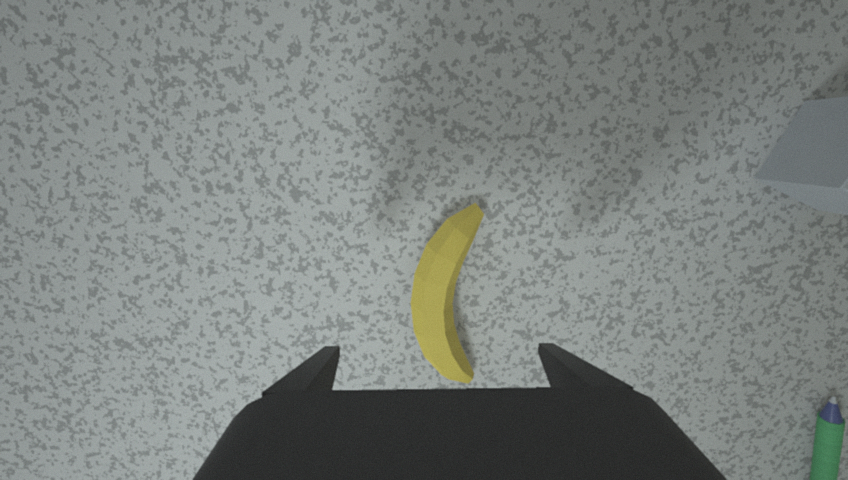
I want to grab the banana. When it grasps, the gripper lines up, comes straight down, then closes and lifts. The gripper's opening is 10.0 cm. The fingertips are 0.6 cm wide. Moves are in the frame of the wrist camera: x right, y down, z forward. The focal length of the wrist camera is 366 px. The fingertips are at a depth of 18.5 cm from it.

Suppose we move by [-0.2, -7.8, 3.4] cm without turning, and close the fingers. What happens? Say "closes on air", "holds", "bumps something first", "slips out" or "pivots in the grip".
closes on air

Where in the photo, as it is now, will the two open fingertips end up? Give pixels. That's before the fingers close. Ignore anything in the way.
[349, 201] and [516, 200]

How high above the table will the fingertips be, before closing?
1.1 cm

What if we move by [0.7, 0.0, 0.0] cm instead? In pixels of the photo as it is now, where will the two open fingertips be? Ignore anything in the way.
[354, 350] and [553, 347]

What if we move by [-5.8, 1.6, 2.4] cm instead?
[247, 366] and [423, 363]
